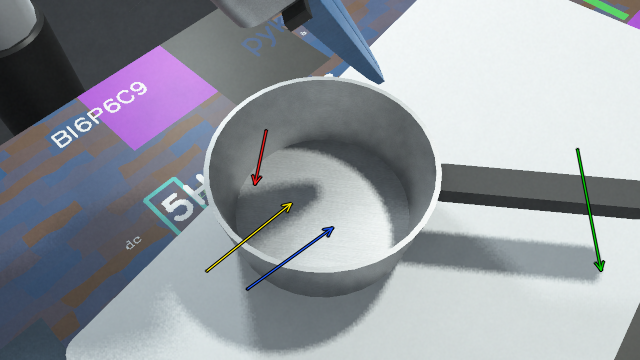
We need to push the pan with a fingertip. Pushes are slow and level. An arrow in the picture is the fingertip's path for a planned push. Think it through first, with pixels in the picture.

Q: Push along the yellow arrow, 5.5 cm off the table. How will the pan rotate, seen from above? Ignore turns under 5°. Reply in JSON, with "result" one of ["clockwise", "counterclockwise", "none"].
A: Center of mass: [333, 195]
Path: [206, 271] to [291, 203]
Looking along the push, its line passes 0.2 cm left of the center of mass.
That leaves almost no lever to turn it.
Answer: {"result": "none"}
